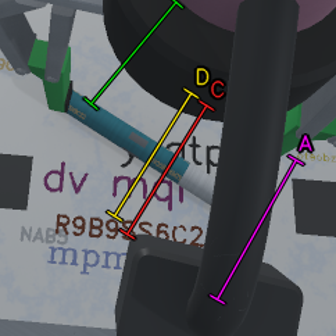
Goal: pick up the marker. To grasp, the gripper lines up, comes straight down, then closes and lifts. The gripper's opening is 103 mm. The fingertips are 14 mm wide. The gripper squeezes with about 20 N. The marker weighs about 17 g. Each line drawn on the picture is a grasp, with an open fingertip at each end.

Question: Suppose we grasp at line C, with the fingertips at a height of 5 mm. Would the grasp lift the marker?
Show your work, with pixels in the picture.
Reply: Open fingertips: (127, 234) and (206, 105)
Way in: clear.
The fingers overlap it by 11 mm from their tips.
Width at the pads: 15 mm
Once gripped, the pads press on it head-on.
Weight: about 17 g
Center of mass: (144, 148), 20 mm horizontally from the middle of where it's gripped
The pads can hold that.
Answer: Yes
